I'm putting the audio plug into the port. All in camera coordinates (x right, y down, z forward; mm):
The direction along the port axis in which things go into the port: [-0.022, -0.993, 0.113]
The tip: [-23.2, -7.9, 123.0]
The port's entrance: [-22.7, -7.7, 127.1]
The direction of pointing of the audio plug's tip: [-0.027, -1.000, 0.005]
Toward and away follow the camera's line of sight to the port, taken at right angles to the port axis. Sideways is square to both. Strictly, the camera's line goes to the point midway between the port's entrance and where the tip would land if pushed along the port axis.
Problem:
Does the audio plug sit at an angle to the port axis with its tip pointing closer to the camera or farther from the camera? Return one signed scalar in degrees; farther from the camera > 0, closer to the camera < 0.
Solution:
-6

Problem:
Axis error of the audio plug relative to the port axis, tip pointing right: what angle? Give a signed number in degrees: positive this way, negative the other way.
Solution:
-1

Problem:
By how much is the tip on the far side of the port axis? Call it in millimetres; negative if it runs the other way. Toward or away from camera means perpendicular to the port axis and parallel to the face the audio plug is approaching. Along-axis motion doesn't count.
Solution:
-3.9

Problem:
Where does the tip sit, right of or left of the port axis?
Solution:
Left
